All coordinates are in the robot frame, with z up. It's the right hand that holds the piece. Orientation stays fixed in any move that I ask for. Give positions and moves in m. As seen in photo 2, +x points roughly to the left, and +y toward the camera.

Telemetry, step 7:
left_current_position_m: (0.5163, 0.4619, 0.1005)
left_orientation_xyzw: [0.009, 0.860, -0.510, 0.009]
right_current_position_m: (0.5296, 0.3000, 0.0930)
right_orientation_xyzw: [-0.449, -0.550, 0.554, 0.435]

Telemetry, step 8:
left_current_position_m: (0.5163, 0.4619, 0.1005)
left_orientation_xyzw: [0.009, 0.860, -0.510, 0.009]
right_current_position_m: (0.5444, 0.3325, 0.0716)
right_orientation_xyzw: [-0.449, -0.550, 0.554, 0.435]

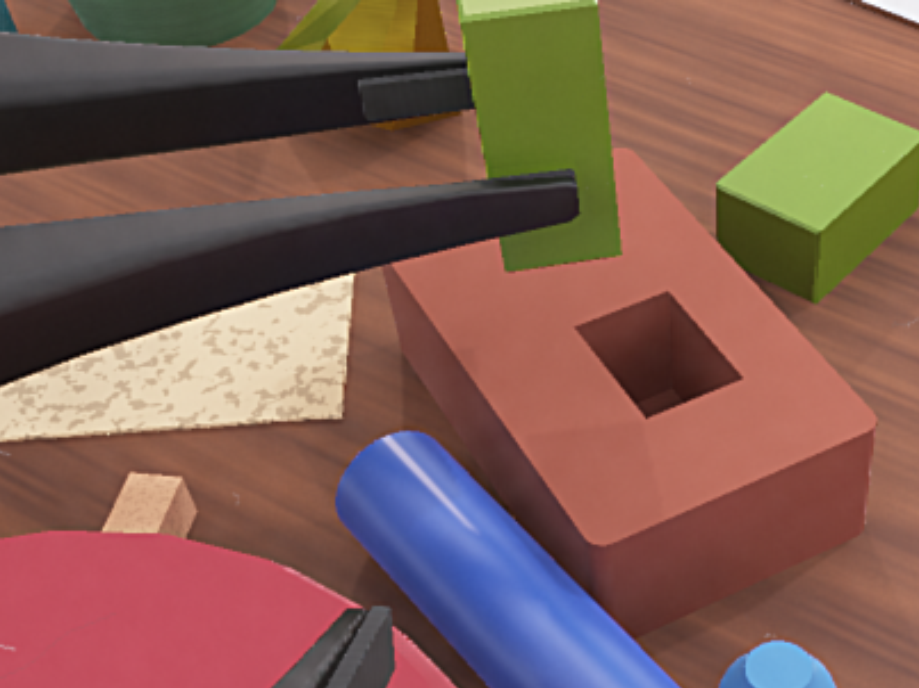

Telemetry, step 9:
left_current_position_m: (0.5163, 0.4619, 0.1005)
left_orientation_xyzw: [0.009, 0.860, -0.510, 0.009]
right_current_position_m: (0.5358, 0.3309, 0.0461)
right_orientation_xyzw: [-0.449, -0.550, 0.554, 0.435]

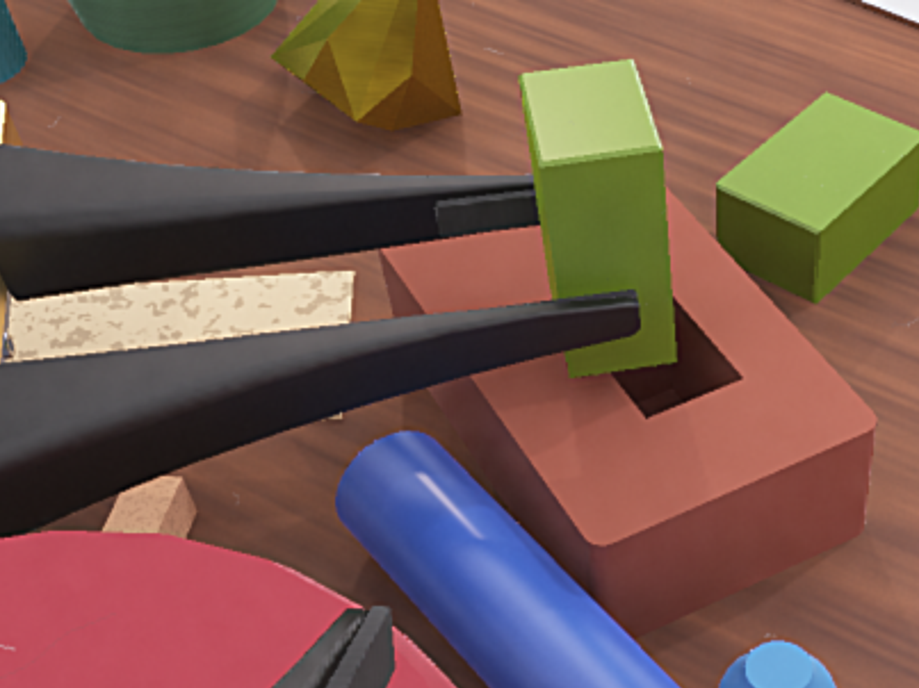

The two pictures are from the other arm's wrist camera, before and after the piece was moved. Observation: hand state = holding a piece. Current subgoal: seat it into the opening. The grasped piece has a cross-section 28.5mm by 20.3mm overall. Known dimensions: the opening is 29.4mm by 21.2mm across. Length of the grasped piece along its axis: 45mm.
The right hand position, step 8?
(0.5444, 0.3325, 0.0716)
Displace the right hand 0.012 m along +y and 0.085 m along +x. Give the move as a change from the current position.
(0.0850, 0.0120, 0.0000)
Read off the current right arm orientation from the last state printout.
[-0.449, -0.550, 0.554, 0.435]
